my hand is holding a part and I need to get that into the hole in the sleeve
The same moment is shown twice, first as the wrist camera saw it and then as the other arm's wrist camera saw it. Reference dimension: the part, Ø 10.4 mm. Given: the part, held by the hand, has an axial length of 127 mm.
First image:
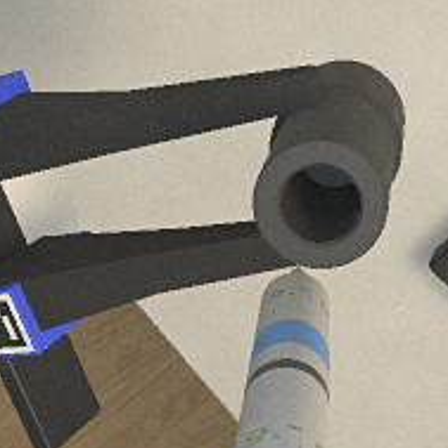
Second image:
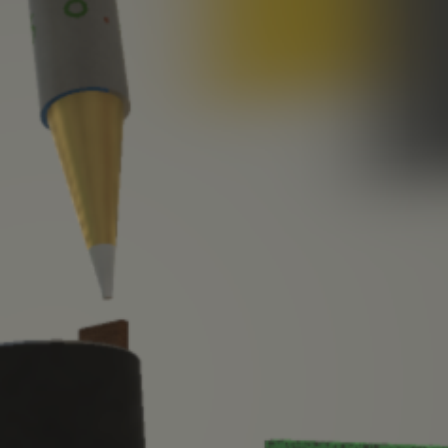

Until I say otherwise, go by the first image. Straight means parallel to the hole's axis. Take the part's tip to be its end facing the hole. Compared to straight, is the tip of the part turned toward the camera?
No
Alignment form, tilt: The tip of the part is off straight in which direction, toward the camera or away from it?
The tip is off straight by 6° away from the camera.
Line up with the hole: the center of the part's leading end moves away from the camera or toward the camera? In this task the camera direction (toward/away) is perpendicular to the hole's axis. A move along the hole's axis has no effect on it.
toward
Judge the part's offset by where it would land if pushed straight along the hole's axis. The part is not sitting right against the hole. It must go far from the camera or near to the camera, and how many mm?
Near to the camera, by 10.1 mm.
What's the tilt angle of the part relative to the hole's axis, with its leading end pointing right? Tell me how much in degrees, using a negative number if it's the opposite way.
-3
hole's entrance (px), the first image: (319, 205)
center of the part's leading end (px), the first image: (298, 269)
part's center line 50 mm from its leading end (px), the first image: (290, 359)
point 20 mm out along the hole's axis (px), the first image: (309, 241)
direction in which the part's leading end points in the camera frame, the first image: [0.06, -0.27, 0.96]
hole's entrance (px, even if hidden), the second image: (37, 363)
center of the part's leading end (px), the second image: (107, 298)
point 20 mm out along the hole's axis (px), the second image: (31, 196)
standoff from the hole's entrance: 5.5 mm
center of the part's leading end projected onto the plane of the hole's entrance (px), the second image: (110, 347)
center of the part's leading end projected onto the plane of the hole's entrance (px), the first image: (301, 259)
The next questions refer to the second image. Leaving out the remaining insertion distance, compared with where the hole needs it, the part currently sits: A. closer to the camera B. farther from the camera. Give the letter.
A
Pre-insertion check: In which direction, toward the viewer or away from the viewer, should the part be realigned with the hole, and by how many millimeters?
Away from the viewer, 6.2 mm
